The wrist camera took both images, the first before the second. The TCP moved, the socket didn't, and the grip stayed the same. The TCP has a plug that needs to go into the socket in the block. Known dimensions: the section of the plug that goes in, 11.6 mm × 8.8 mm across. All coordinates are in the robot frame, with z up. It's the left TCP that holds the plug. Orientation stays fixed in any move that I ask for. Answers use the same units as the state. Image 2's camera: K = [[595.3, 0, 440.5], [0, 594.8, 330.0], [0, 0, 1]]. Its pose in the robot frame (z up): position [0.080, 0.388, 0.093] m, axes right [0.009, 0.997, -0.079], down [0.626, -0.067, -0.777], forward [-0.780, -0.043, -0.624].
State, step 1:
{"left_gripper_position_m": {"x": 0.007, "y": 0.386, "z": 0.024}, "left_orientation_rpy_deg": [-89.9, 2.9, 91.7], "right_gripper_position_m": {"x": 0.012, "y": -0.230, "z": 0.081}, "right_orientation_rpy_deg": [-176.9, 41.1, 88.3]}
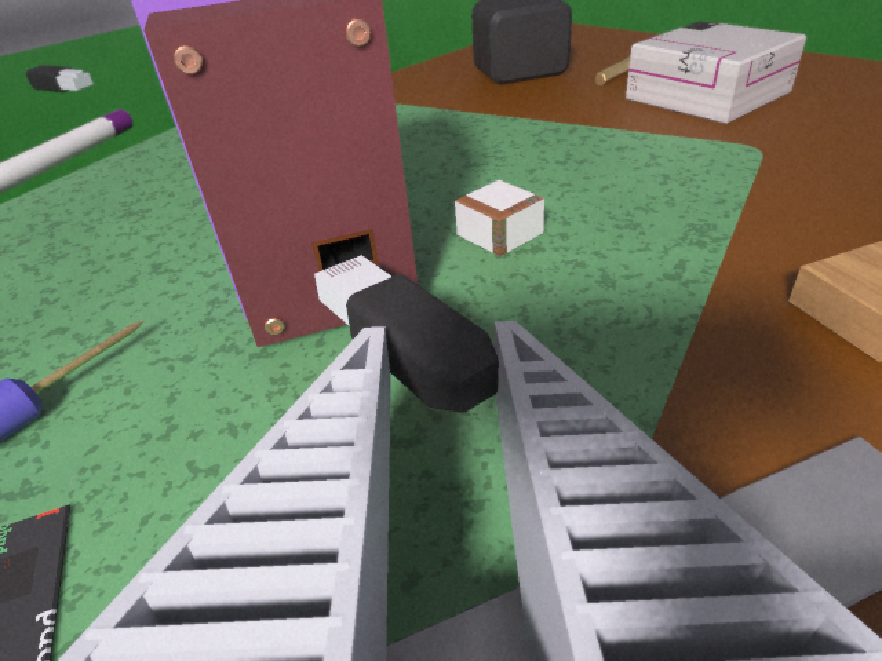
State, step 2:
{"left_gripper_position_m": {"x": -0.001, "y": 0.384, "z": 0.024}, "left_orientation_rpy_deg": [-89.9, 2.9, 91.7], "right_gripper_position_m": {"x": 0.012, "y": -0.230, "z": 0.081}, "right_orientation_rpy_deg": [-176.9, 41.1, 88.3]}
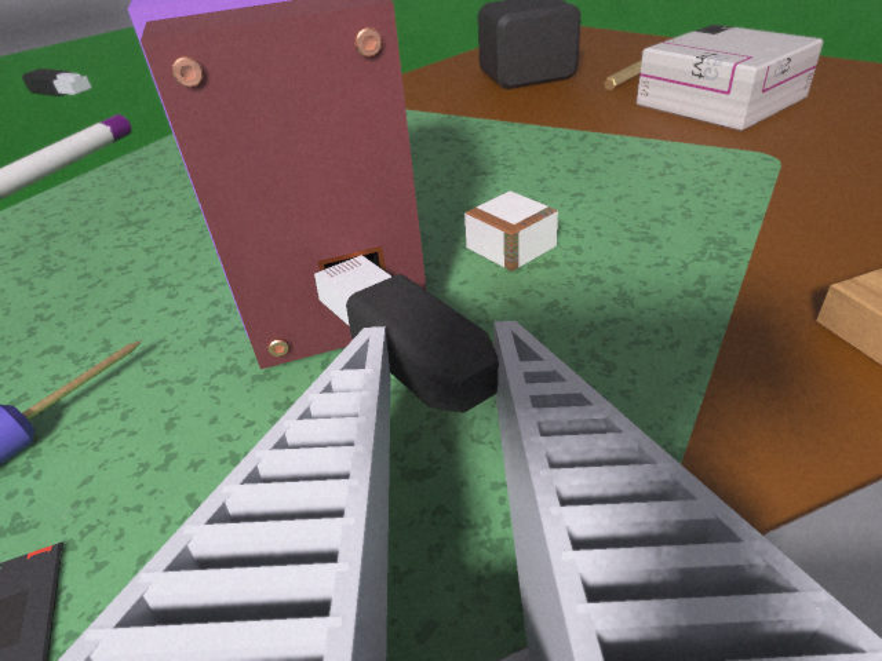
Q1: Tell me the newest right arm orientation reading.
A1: [-176.9, 41.1, 88.3]
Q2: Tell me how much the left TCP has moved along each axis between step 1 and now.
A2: {"x": -0.008, "y": -0.002, "z": 0.000}
